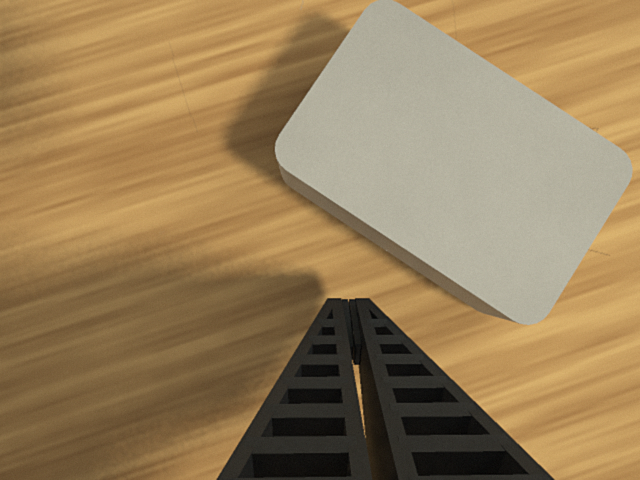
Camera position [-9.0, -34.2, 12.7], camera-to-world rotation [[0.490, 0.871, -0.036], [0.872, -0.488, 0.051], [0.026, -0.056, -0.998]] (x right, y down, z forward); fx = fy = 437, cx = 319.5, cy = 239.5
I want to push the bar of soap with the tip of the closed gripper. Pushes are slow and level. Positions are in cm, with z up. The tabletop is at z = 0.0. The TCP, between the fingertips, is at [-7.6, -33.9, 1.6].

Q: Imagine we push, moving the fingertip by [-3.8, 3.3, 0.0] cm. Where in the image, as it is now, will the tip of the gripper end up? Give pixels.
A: [386, 116]

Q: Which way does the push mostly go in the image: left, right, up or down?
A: up

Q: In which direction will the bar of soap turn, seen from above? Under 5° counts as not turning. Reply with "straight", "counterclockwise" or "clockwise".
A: clockwise
